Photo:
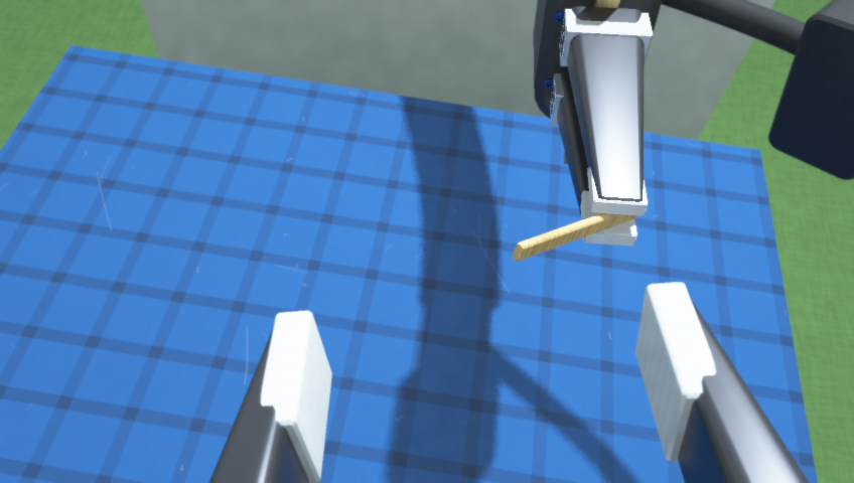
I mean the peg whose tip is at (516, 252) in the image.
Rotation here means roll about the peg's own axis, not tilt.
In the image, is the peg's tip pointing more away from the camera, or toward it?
Toward
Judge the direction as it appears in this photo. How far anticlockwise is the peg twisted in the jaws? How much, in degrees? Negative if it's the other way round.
-8.1
